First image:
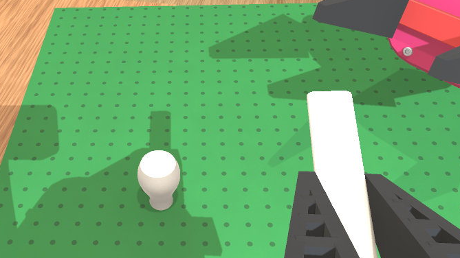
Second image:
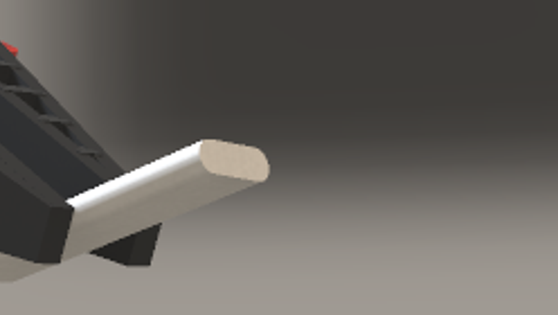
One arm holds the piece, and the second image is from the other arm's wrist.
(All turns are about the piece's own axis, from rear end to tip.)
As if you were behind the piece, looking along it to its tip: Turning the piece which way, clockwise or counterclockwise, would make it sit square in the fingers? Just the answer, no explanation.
clockwise
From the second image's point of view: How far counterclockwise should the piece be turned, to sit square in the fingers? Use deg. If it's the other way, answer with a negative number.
4
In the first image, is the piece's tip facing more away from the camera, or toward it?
away
